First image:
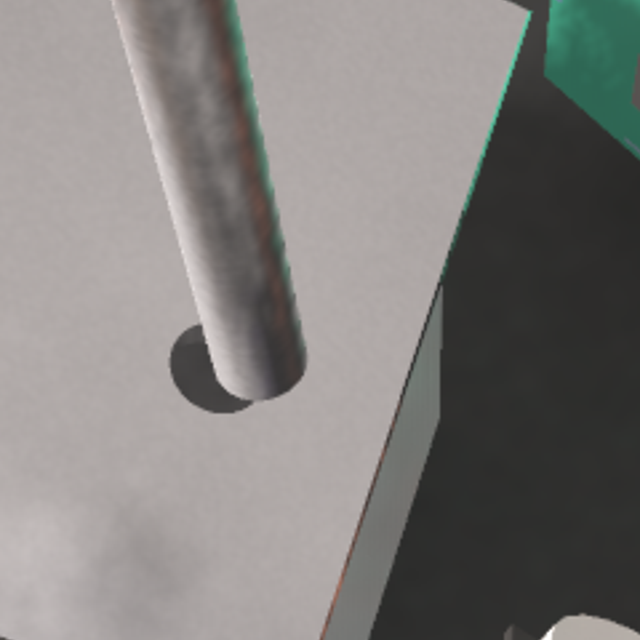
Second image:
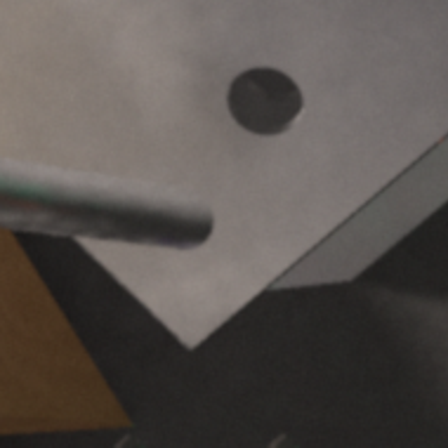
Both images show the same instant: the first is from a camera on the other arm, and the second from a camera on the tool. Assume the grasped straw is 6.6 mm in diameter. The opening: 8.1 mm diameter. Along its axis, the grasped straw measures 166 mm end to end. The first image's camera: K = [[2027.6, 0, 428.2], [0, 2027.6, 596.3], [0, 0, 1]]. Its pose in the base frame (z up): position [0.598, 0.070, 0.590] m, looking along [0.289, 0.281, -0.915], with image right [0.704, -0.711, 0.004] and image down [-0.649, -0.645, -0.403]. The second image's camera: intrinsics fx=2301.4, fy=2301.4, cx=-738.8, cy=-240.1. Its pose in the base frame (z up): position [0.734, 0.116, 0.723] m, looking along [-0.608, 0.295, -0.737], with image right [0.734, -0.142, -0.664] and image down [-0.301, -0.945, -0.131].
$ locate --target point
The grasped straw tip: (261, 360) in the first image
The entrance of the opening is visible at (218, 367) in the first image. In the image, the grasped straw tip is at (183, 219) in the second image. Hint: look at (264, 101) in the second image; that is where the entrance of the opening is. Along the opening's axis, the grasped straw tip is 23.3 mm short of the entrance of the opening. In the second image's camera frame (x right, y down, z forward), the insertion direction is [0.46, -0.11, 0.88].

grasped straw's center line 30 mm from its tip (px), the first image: (191, 70)
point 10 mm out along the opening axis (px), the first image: (249, 316)
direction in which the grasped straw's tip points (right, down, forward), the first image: [0.06, 0.44, 0.89]
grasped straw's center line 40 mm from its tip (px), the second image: (17, 195)
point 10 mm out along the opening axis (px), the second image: (257, 122)
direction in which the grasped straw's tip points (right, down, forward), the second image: [0.68, 0.20, 0.71]
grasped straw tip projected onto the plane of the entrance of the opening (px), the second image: (204, 162)
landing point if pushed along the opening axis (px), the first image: (186, 476)
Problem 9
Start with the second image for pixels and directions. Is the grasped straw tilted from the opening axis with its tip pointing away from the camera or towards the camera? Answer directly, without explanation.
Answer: away
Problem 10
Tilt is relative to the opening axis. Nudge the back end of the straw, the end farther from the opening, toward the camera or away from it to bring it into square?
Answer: Away from it
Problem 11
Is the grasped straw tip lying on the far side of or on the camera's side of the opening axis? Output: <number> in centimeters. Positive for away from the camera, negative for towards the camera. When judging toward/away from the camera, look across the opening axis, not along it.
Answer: +0.93
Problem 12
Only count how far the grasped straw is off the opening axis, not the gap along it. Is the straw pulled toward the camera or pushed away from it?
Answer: pushed
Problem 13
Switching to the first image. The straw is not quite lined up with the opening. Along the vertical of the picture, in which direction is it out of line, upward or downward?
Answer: Downward
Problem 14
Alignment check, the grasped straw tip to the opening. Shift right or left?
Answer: right
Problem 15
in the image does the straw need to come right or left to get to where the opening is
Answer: right
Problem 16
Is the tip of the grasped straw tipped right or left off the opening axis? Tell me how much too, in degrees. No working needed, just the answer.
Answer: right, 22°
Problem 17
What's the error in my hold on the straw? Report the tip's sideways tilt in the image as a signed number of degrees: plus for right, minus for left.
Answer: 22°
